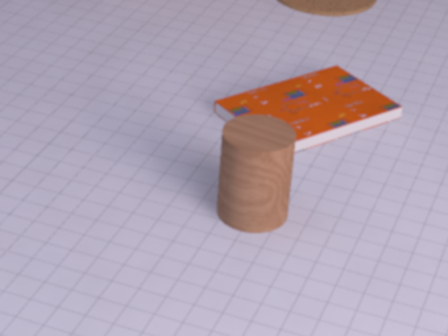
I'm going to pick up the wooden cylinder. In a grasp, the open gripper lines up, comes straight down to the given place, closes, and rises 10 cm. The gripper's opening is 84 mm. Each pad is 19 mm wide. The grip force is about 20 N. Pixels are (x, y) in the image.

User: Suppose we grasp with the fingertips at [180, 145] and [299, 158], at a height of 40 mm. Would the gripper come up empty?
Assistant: No.
